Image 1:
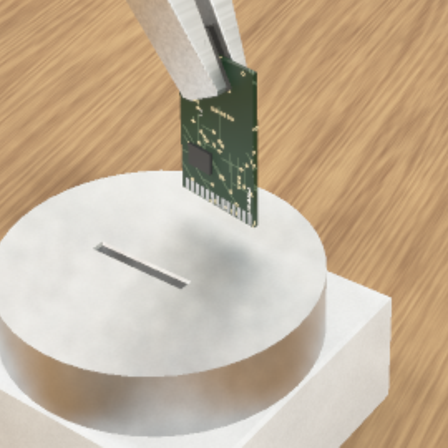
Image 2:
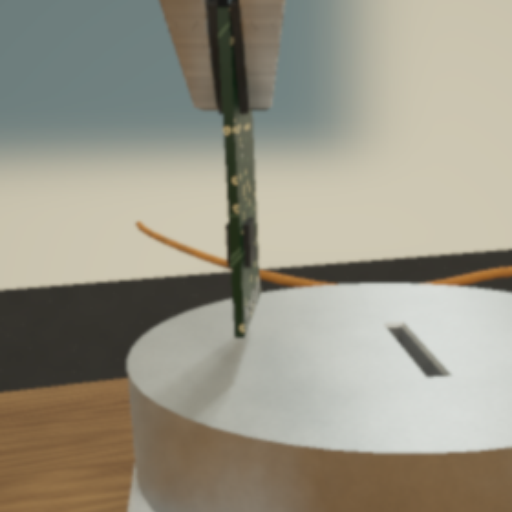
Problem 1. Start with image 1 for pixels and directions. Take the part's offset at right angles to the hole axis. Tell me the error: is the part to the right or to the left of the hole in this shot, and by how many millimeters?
To the right, 22 millimeters

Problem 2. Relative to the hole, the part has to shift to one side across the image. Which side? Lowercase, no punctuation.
left

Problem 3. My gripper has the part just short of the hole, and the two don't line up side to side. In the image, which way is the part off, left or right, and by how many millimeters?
Right, 22 mm

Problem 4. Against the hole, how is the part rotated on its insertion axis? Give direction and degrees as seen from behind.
Clockwise 9.4°

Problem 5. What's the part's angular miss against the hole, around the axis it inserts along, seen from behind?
9.4 degrees clockwise

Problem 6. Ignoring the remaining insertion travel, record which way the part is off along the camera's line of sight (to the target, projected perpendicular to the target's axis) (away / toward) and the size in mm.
Away, 17 mm
